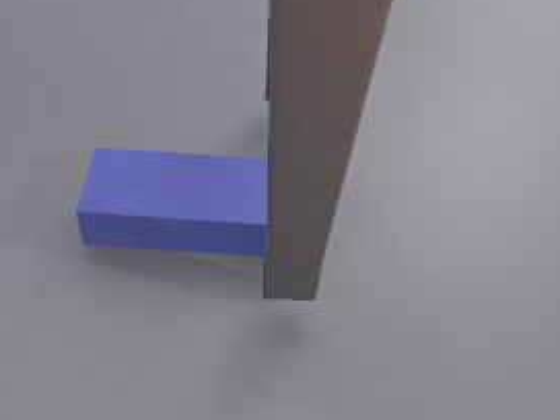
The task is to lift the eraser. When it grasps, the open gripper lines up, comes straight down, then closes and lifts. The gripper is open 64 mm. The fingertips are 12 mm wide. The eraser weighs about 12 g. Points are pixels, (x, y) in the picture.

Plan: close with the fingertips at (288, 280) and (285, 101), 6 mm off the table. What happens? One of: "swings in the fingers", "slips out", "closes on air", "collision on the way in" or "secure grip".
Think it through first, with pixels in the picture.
Way in: clear.
The fingers overlap it by 6 mm from their tips.
Width at the pads: 22 mm
Once gripped, the pads press on it head-on.
Weight: about 12 g
Center of mass: (198, 202), 23 mm horizontally from the middle of where it's gripped
The pads can hold that.
Answer: secure grip
